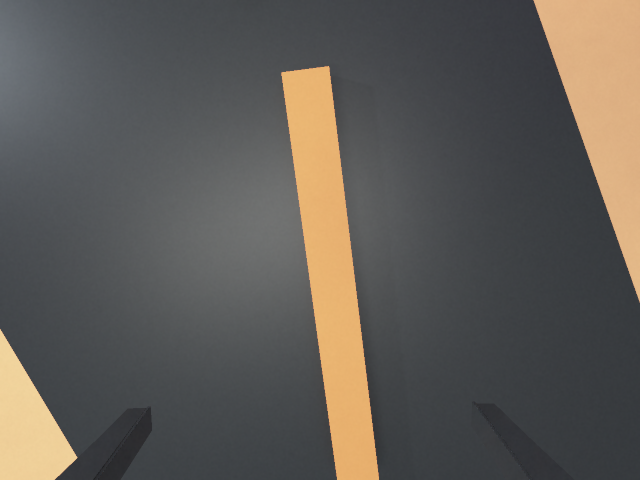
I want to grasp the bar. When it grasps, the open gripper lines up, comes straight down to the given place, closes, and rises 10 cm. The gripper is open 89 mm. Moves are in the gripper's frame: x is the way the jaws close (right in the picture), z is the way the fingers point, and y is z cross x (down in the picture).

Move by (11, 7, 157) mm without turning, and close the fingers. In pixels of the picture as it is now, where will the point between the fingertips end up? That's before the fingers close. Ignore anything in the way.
(328, 290)

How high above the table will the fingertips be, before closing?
16 mm

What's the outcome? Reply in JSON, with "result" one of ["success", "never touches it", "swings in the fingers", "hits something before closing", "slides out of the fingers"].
{"result": "success"}

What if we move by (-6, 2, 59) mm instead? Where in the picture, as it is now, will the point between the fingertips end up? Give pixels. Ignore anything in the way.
(298, 340)

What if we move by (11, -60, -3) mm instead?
(354, 199)

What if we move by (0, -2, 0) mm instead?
(312, 407)

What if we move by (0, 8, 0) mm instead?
(312, 442)

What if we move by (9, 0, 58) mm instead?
(334, 337)

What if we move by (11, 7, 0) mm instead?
(351, 439)
